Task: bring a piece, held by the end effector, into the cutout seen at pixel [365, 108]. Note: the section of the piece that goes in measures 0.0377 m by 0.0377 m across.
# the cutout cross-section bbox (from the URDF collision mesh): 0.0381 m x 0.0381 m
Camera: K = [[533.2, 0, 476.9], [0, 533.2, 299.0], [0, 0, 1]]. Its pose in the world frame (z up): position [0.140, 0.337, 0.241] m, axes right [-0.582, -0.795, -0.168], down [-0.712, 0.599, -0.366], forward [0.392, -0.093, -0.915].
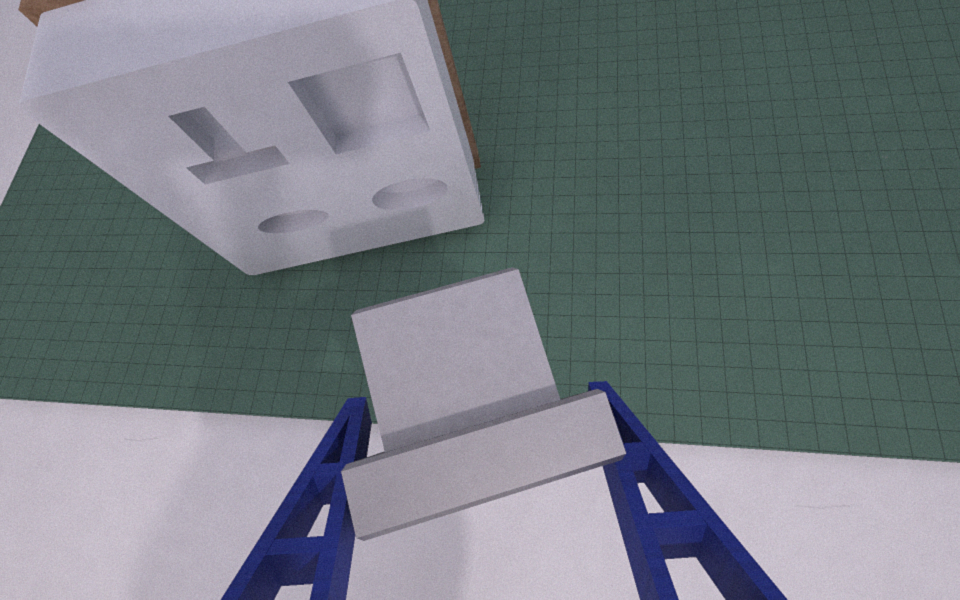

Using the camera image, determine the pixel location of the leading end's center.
[438, 306]
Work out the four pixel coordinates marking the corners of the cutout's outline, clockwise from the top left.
[287, 82], [400, 52], [430, 131], [336, 154]
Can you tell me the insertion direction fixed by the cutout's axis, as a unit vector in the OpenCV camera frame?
[-0.15, -0.91, 0.39]
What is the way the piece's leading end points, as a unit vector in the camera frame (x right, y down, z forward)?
[-0.28, -0.94, 0.21]
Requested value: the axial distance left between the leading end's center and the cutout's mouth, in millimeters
87.8 mm
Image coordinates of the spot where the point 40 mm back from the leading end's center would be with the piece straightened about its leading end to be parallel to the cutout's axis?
[460, 469]
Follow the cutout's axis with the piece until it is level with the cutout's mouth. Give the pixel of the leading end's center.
[404, 53]
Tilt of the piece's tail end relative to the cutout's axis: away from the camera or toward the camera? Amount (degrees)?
Away, 10°
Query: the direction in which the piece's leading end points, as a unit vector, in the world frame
[0.91, -0.36, 0.20]
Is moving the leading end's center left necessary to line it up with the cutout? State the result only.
Yes
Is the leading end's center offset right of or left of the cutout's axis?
Right
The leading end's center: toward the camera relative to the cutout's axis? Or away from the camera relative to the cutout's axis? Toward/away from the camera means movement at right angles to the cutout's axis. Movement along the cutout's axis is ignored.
Toward
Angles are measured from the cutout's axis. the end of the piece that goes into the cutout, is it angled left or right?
left
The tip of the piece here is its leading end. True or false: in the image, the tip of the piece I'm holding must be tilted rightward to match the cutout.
True
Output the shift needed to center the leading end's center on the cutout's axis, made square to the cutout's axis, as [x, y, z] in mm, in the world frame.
[9.2, 17.8, -18.5]
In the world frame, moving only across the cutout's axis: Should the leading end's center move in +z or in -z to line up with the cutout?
-z
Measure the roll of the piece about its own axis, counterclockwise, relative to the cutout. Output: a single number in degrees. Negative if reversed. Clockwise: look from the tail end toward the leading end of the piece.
-9
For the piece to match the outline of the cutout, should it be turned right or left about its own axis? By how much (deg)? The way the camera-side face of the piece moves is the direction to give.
Left, 9°
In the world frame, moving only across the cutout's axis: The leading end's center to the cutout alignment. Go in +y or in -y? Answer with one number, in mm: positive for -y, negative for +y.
-17.8
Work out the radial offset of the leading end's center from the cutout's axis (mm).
27.2 mm
